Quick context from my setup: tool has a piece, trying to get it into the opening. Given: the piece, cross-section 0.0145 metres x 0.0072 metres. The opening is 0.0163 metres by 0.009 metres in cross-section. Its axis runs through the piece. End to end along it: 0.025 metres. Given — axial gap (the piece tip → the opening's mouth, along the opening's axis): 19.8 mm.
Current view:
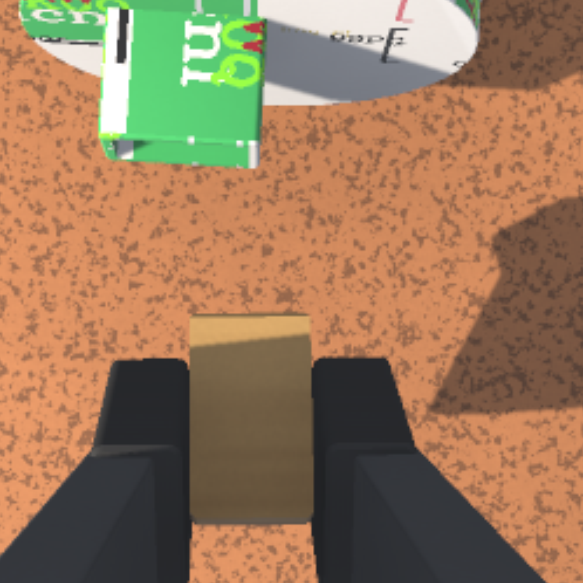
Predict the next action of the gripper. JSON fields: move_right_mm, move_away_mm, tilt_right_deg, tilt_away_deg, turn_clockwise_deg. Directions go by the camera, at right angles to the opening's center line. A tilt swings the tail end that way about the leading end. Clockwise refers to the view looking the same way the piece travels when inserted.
{"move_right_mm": -9.6, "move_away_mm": -0.8, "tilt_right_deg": -4, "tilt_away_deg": 9, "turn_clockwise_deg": 0}
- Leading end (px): [249, 320]
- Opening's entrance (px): [180, 152]
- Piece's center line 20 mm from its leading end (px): [251, 481]
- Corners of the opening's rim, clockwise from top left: [110, 139], [247, 147], [247, 166], [117, 158]
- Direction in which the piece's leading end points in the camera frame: [-0.01, -0.98, 0.19]
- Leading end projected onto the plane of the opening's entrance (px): [258, 159]
